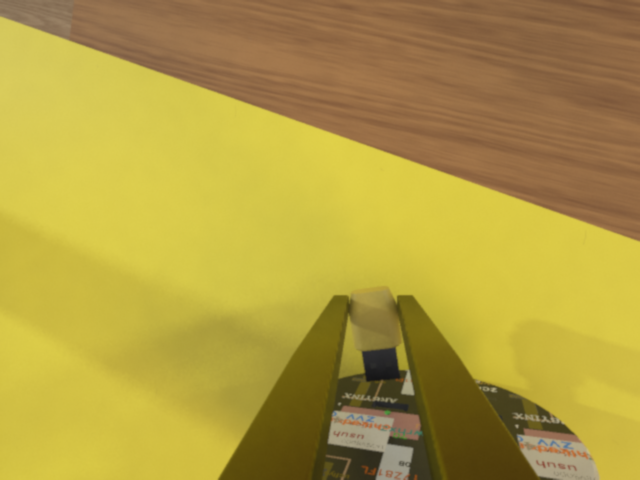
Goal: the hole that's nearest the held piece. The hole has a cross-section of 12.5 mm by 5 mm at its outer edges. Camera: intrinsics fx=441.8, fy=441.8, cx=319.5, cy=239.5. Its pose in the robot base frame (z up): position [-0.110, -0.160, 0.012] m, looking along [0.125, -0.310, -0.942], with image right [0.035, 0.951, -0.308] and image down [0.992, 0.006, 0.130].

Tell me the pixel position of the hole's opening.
[390, 405]
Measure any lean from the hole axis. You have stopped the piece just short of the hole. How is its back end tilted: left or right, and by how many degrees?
Left, 7°
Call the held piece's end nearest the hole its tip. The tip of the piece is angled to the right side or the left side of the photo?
It is angled to the right side.
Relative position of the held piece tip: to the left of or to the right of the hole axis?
Left
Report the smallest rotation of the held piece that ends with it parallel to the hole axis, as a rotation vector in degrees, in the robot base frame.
[0, 0, -7]
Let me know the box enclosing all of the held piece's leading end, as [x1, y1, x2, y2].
[366, 373, 400, 382]
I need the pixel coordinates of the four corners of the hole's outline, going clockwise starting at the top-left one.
[373, 400], [409, 404], [407, 411], [370, 407]
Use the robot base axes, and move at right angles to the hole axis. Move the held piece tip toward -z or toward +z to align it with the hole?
+z
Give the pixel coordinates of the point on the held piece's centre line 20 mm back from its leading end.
[374, 323]
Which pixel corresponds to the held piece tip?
[383, 378]
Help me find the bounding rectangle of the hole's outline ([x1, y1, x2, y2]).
[370, 400, 409, 411]
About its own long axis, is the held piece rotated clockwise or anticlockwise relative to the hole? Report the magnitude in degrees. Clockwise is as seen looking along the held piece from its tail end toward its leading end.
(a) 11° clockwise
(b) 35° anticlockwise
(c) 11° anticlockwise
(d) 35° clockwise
c
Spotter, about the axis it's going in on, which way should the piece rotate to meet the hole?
Clockwise
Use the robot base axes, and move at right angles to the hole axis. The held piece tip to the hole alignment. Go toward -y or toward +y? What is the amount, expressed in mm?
2.8 mm +y
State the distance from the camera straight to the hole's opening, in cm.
16.5 cm
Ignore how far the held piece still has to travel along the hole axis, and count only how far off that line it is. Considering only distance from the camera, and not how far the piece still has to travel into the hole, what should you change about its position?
Move it closer to the camera
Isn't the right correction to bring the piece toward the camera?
Yes
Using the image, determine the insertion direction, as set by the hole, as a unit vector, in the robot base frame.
[1.00, 0.00, 0.00]
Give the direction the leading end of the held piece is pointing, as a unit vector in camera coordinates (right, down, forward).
[0.16, 0.98, 0.08]
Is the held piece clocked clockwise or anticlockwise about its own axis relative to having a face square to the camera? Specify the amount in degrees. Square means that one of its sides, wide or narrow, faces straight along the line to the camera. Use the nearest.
2° clockwise
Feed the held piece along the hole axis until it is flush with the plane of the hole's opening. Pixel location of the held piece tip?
[383, 400]
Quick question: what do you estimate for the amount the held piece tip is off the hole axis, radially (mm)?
3.9
